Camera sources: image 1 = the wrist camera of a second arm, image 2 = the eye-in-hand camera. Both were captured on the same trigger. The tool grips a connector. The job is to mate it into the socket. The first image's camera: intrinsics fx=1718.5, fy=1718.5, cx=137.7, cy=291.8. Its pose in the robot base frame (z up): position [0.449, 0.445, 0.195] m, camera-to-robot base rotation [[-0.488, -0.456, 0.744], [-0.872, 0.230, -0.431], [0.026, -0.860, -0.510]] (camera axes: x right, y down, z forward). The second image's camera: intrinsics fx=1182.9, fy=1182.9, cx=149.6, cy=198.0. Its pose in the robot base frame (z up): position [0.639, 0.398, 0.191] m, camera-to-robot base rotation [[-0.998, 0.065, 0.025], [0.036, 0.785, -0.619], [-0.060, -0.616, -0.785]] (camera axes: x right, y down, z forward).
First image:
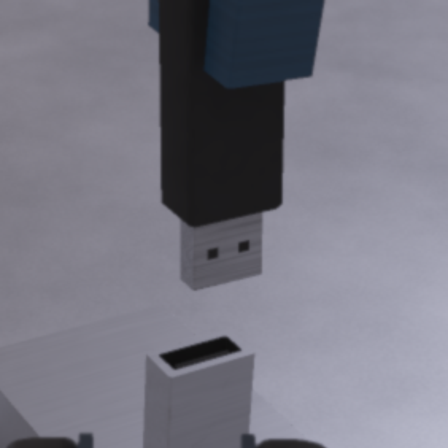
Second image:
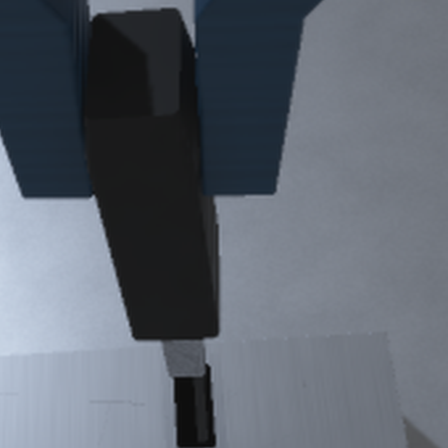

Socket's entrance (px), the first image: [200, 352]
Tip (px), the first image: [221, 277]
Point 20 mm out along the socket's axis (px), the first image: [206, 240]
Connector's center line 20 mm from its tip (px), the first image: [221, 157]
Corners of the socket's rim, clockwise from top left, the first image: [157, 354], [226, 335], [243, 350], [173, 370]
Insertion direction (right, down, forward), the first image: [-0.03, 0.86, 0.51]
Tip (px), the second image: [187, 335]
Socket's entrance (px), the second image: [193, 405]
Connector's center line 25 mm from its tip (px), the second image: [164, 219]
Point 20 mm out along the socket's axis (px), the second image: [188, 325]
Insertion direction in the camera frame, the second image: [0.06, 0.62, 0.79]
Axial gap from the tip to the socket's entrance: 12.6 mm
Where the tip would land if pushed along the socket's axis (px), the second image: [190, 384]
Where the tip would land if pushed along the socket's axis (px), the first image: [217, 346]

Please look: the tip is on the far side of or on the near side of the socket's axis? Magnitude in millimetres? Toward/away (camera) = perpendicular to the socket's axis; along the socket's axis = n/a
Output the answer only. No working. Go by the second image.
3.2 mm to the far side

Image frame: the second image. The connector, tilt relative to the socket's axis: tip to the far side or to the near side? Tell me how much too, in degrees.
1° to the far side

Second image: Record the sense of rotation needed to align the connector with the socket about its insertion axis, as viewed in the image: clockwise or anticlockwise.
anticlockwise

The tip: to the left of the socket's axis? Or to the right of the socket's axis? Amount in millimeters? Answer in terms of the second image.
0.3 mm left

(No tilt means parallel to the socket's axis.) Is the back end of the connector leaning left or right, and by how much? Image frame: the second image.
Left, 4°

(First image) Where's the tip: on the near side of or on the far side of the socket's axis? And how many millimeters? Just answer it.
2.0 mm to the far side

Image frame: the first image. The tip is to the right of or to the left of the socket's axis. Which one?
Right
